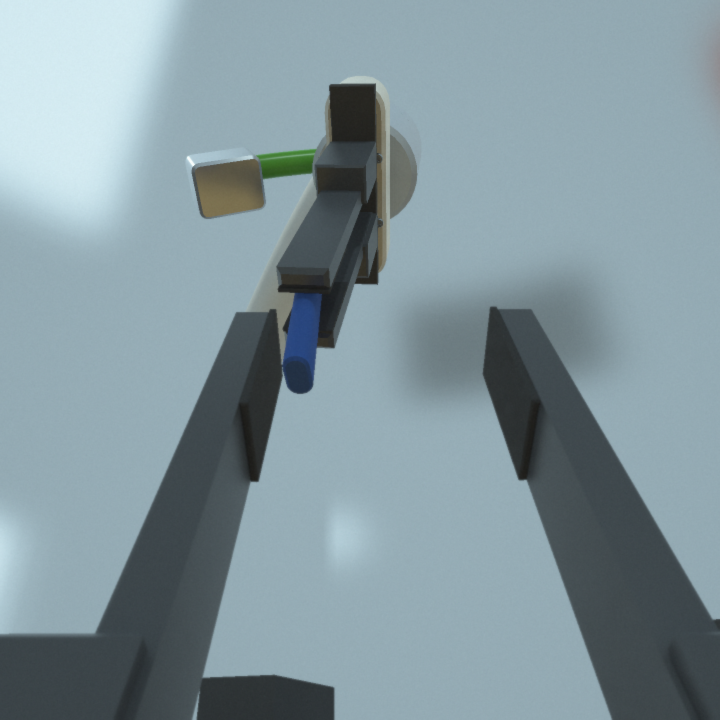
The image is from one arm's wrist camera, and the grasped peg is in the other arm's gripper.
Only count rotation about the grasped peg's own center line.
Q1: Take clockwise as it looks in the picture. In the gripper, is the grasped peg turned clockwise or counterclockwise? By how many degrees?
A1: Counterclockwise, 5°
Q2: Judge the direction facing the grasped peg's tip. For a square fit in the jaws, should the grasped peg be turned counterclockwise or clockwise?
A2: Clockwise
